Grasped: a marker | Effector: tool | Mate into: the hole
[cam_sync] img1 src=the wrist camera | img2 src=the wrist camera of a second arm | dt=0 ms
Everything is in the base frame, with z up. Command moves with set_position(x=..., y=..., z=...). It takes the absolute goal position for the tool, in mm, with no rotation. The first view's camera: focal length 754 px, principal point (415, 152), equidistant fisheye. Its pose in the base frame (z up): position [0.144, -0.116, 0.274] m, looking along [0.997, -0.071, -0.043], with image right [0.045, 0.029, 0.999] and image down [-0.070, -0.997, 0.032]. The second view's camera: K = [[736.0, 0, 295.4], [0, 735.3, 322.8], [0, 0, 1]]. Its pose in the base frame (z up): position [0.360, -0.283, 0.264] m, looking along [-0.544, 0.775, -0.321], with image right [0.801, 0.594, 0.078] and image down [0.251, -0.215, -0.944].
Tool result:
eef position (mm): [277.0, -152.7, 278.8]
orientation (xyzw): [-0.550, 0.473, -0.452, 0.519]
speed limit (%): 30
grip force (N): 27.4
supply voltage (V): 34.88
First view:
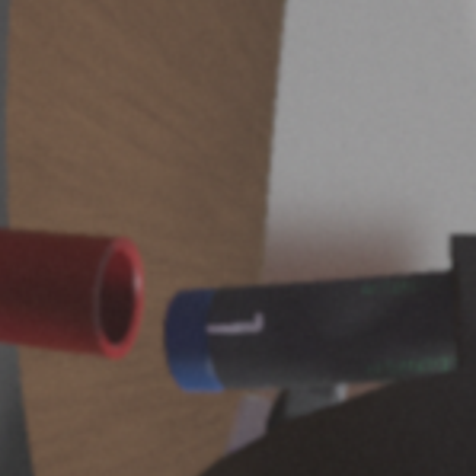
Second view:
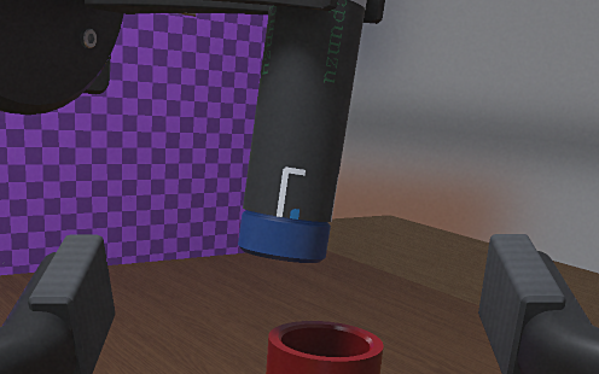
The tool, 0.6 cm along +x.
set_position(x=283.0, y=-152.7, z=278.8)
